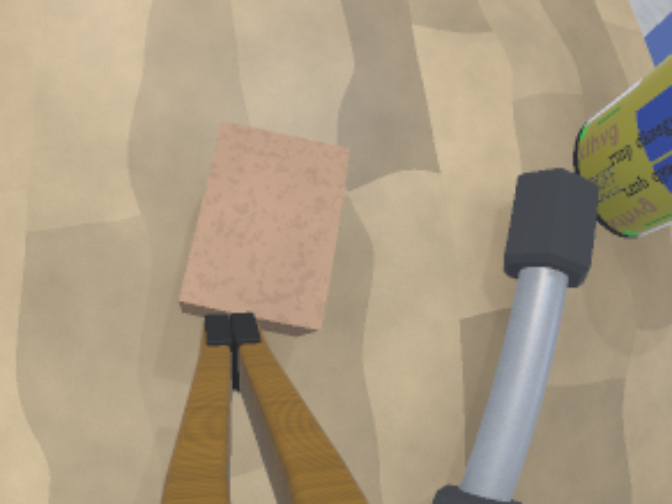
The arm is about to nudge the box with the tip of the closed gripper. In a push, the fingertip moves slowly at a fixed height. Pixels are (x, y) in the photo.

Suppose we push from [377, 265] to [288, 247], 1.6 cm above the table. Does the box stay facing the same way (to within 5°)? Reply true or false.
true

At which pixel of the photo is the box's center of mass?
[262, 236]

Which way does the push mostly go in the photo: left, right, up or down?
left
